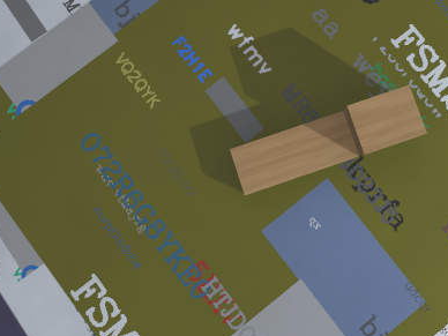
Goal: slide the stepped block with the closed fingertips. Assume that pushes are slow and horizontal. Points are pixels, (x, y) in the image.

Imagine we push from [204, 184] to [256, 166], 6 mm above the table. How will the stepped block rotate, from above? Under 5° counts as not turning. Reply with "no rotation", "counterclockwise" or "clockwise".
no rotation
